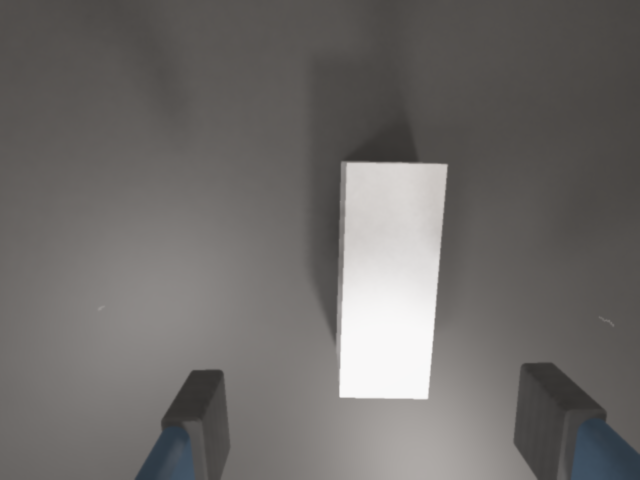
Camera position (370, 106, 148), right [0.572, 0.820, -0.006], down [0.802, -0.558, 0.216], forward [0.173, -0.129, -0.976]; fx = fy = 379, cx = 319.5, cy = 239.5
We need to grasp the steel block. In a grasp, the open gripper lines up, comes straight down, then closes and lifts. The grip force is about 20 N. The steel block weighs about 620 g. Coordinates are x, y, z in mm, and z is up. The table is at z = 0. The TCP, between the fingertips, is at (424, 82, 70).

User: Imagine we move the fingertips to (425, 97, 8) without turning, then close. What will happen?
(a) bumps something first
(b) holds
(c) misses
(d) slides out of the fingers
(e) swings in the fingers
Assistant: b

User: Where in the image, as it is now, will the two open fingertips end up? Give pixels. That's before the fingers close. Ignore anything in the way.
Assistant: (298, 289) and (473, 285)

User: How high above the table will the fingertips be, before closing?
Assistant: 8 mm

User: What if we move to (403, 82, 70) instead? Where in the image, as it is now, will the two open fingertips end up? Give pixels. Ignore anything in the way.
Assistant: (172, 345) and (472, 339)

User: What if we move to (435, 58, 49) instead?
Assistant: (204, 433) and (429, 429)
